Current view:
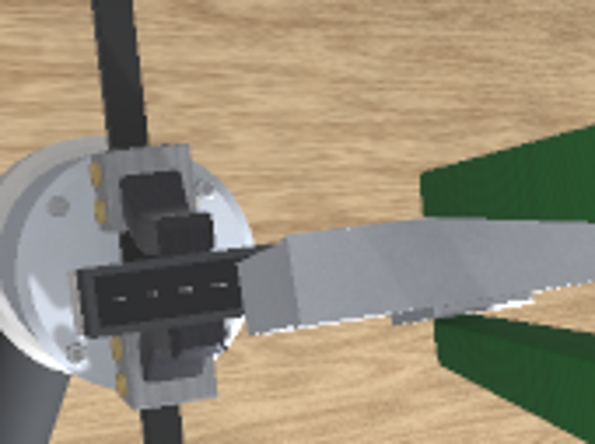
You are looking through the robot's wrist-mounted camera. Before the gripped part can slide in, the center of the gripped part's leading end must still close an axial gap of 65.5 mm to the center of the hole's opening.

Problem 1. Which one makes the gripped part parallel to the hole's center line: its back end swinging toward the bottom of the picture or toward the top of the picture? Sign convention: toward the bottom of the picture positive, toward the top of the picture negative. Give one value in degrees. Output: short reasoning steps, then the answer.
Leading end at [396, 277]
20 mm back along its center line: [470, 257]
If it were straight, that would be at [471, 275]
The difference has a component of 17.9 px toward the top of the picture
At about 9.63 px/mm, that's 17.9 / 9.63 = 1.9 mm
Its back end leans asin(1.9 / 20) = 5° that way, so its leading end points toward the bottom of the picture
=> 5

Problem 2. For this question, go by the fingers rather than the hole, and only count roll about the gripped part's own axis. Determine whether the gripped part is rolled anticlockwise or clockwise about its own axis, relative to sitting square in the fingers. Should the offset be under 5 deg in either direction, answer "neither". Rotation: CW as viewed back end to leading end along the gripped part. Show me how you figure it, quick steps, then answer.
Across its leading end, its midline runs from [390, 243] to [402, 313]
Square in the fingers, that would run from [390, 243] to [402, 313]
So it's rolled about 0°
=> neither

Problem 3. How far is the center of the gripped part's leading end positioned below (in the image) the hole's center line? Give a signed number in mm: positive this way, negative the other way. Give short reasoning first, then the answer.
Leading end at [396, 277], hole at [208, 286]
Gap along the axis ≈ 65.5 mm
Pushed straight in, it lands at [247, 283]
Its miss has a component of 3.4 px toward the top of the picture
Scale that way ≈ 5.77 px/mm
Offset = 3.4 / 5.77 = 0.6 mm
=> -0.6
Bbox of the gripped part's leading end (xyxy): [236, 225, 540, 336]
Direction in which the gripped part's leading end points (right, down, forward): [-0.19, 0.08, 0.98]
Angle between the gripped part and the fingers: 9 deg
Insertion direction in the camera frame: [-0.20, -0.01, 0.98]
